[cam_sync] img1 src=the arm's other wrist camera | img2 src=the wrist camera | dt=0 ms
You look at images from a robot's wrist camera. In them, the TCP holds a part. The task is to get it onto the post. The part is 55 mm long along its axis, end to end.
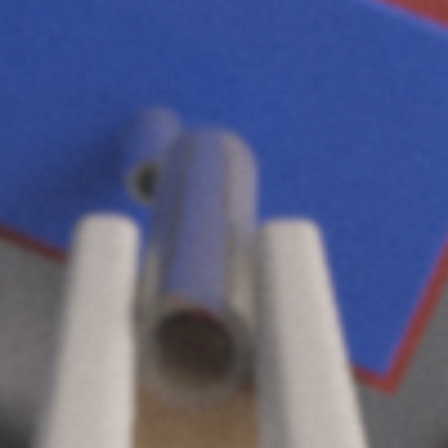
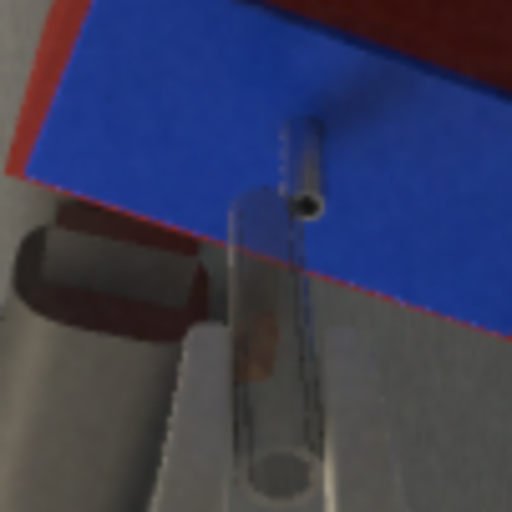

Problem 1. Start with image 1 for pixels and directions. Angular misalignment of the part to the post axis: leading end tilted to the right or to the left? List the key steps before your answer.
Leading end at (206, 173)
50 mm back along its center line: (193, 330)
If it were straight, that would be at (215, 331)
The difference has a component of 22.4 px to the left
At about 11.0 px/mm, that's 22.4 / 11.0 = 2.0 mm
Its rear end leans asin(2.0 / 50) = 2° that way, so its leading end points to the right
Answer: right

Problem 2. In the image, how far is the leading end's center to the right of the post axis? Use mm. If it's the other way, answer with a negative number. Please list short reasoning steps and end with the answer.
Leading end at (206, 173), post at (151, 183)
Gap along the axis ≈ 0.5 mm
Pushed straight on, it lands at (206, 171)
Its miss has a component of 54.8 px to the right
Scale that way ≈ 8.64 px/mm
Offset = 54.8 / 8.64 = 6.3 mm
Answer: +6.3

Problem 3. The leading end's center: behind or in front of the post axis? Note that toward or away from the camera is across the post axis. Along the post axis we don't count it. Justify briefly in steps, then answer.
Image 1: leading end at (206, 173), post at (151, 183)
Image 2: leading end at (264, 215), post at (306, 206)
Let g be the gap along the axis, d the offset away from image 1's camera, and s the offset to the right in image 1
s ≈ 6.3 mm
In image 1 it looks -1.4 mm out along the axis: 0.29 g + 0.96 d - 0.04 s = -1.4
In image 2 it looks 1.2 mm out along the axis: 0.58 g - 0.81 d - 0.03 s = 1.2
Solving: g = 0.5 mm, d = -1.3 mm
Answer: in front
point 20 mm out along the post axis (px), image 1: (149, 238)
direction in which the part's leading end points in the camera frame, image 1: [0.06, -0.19, 0.98]
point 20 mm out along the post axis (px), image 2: (309, 288)
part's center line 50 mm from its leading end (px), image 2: (279, 449)
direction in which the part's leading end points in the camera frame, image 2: [-0.02, -0.55, 0.84]
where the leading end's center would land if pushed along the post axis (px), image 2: (264, 213)

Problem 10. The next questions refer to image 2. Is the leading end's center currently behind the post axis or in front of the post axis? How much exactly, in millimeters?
behind, 1.2 mm

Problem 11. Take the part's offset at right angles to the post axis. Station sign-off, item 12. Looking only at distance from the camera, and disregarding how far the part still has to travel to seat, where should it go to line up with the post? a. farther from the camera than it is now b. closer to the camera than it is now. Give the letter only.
b
